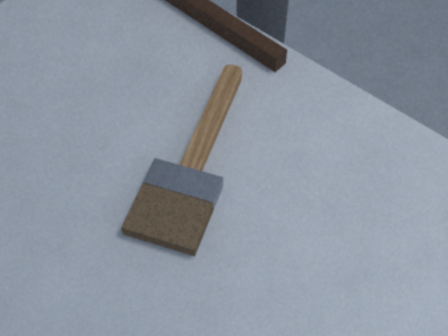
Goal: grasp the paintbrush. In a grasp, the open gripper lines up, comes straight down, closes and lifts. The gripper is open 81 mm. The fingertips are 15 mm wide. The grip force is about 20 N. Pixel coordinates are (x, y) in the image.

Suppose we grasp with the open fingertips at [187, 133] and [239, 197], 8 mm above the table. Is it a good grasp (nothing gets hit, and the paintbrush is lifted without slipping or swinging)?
Yes
